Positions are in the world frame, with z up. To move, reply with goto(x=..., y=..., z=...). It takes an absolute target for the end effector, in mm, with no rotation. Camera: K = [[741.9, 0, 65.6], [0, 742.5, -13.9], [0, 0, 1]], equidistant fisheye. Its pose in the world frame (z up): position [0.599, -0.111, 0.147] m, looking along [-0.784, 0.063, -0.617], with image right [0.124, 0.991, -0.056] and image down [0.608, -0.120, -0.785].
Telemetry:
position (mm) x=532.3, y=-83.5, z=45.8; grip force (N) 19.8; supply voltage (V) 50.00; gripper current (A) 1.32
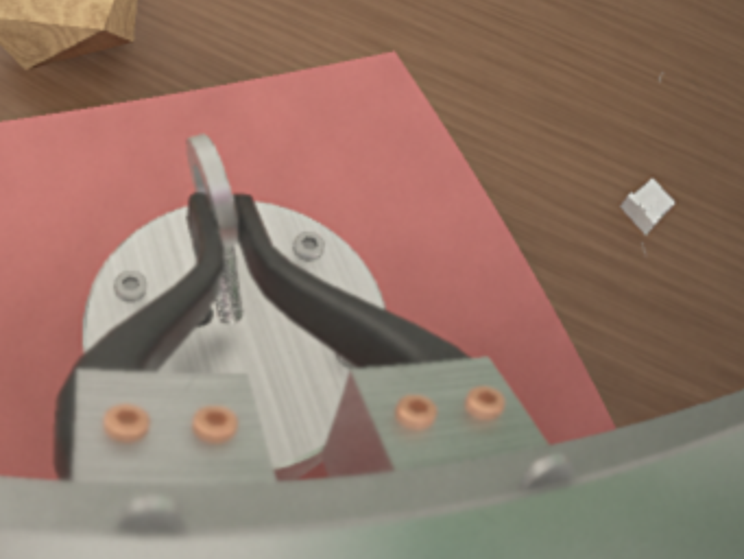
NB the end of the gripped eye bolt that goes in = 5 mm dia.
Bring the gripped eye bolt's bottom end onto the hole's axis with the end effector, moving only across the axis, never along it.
goto(x=527.6, y=-88.0, z=45.8)
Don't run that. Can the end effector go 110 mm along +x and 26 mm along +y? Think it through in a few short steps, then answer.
Now at x=532.3, y=-83.5, z=45.8
Move by x=110.0, y=26.0, z=0.0
x: 532.3 + 110.0 = 642.3
y: -83.5 + 26.0 = -57.5
z: 45.8 + 0.0 = 45.8
So: goto(x=642.3, y=-57.5, z=45.8)
